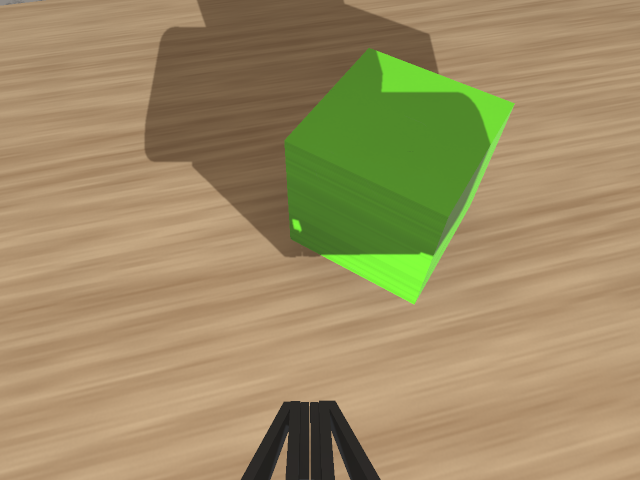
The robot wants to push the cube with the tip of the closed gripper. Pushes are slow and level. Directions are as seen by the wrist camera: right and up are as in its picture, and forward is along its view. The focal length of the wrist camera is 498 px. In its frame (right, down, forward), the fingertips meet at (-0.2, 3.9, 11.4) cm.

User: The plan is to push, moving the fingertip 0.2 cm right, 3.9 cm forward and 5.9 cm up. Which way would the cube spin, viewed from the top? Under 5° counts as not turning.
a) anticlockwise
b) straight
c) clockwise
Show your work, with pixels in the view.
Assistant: The push goes from (309, 408) to (317, 173).
In the view, it goes mostly up.
The center of mass is at (391, 177). Projected to the push's height, it's at (395, 162).
The push's line passes left of the center of mass.
Pushing up, left of the center of mass, turns it clockwise.
Answer: c

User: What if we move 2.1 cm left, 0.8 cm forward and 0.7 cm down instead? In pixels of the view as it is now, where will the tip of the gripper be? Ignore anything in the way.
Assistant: (225, 427)
